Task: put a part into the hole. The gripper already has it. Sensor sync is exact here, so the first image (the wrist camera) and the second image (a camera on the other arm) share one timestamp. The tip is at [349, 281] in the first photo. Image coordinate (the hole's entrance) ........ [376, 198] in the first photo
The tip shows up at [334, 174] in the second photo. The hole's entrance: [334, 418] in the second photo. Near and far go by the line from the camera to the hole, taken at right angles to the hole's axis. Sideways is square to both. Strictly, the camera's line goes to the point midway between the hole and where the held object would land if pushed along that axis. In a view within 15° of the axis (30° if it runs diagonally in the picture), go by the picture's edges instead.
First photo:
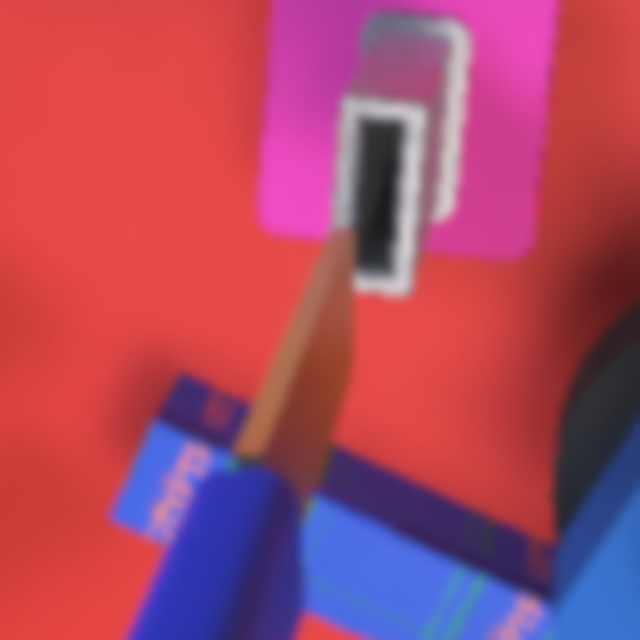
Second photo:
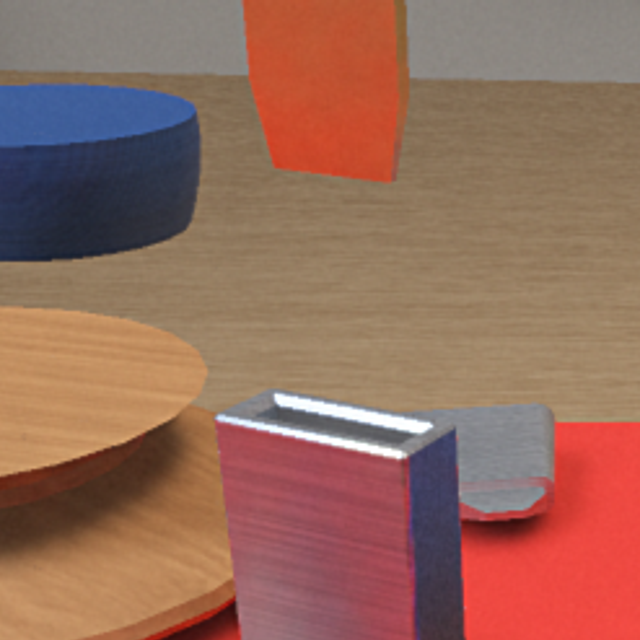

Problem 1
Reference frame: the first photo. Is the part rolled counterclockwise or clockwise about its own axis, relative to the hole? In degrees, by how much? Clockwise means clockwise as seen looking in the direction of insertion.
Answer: counterclockwise, 5 deg

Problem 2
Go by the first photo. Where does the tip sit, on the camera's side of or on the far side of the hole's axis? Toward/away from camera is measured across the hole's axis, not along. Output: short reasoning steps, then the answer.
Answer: The first photo: tip at [349, 281], hole at [376, 198]
The second photo: tip at [334, 174], hole at [334, 418]
Let g be the gap along the axis, d the offset away from the first photo's camera, and s the offset to the right in the first photo
s ≈ 0.7 mm
In the first photo it looks 9.3 mm out along the axis: 0.29 g + 0.96 d = 9.3
In the second photo it looks 23.0 mm out along the axis: 0.94 g - 0.27 d + 0.21 s = 23.0
Solving: g = 24.9 mm, d = 2.2 mm
=> far side

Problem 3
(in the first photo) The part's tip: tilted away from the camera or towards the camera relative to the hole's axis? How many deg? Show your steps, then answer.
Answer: If it were straight, the part would be seen about 19° from end-on
It's seen about 20° from end-on
Its tail end leans 20 - 19 = 1° away from the camera, so its tip points towards the camera
=> towards, 1 deg
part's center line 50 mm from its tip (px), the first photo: [281, 464]
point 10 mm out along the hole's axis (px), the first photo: [366, 221]
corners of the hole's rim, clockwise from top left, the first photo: [361, 120], [403, 124], [390, 274], [348, 270]
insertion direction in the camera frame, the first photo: [0.02, -0.25, 0.97]
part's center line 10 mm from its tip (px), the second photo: [327, 64]
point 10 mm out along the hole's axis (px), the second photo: [326, 324]
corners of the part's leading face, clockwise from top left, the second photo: [274, 168], [280, 165], [396, 180], [390, 183]
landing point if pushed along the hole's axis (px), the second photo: [354, 422]
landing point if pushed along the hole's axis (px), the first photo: [374, 217]
